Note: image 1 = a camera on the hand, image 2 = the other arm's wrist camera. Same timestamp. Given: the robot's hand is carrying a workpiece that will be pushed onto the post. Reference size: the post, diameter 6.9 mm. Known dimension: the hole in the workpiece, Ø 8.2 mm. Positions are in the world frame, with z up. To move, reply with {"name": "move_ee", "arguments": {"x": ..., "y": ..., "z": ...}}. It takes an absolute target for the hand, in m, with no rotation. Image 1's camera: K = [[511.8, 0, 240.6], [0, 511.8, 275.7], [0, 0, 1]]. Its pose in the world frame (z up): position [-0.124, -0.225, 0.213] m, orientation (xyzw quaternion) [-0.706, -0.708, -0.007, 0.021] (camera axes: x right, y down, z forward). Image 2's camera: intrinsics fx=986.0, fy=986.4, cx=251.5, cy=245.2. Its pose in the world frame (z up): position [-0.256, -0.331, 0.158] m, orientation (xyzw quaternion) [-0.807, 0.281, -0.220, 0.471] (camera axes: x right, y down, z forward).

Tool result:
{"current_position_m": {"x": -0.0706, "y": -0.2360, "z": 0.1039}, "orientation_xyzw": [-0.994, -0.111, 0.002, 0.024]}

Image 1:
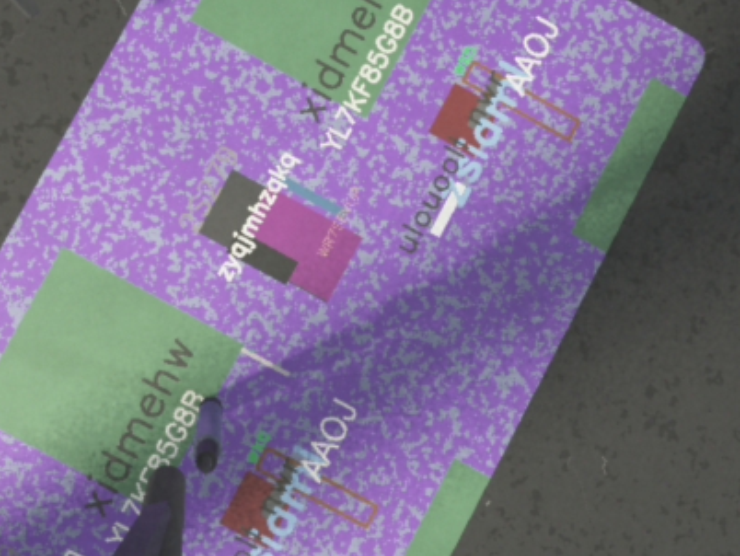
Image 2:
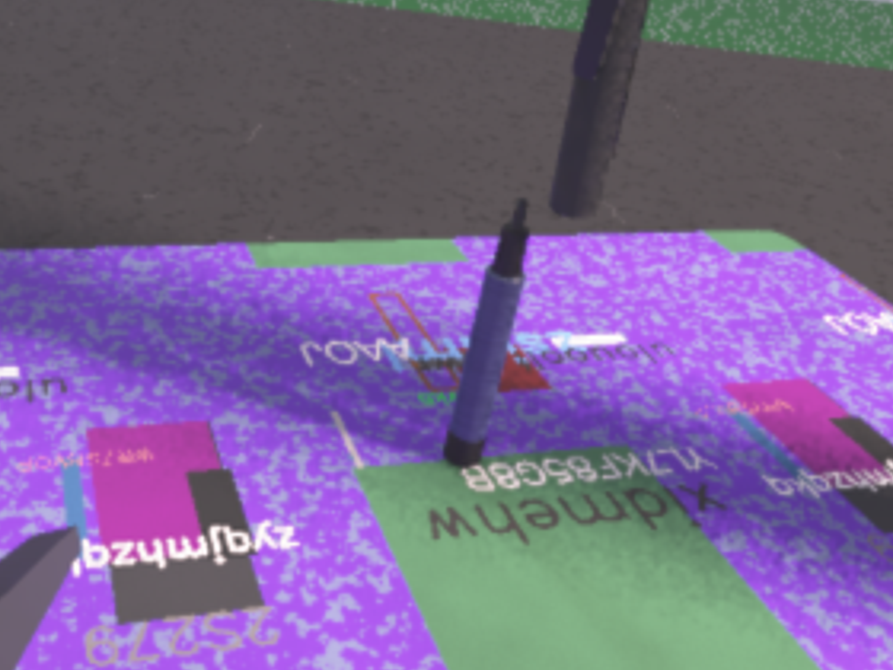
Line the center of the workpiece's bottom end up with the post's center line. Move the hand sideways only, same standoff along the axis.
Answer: {"name": "move_ee", "arguments": {"x": -0.0736, "y": -0.2256, "z": 0.1039}}
